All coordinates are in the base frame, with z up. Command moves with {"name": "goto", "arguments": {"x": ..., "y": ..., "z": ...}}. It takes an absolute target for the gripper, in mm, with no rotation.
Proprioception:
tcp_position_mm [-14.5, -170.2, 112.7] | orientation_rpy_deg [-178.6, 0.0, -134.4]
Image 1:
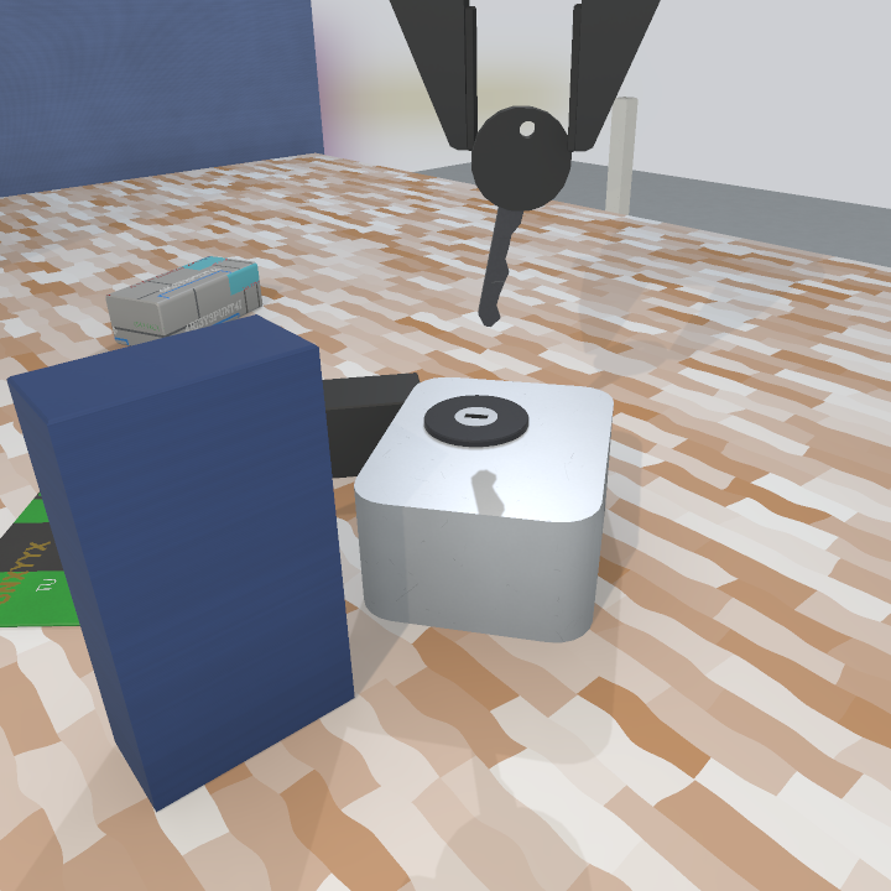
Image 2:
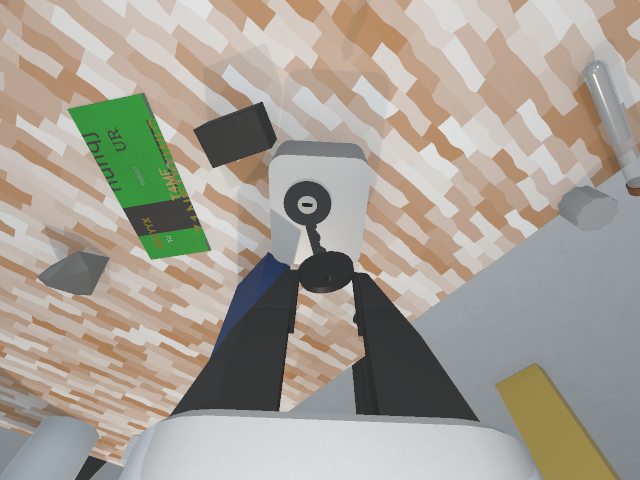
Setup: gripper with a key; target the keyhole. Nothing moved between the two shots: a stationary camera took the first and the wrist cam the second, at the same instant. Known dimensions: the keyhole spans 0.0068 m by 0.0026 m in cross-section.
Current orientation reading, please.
[-178.6, 0.0, -134.4]

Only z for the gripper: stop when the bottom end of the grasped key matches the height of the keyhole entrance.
{"name": "goto", "arguments": {"x": -14.5, "y": -170.2, "z": 84.9}}
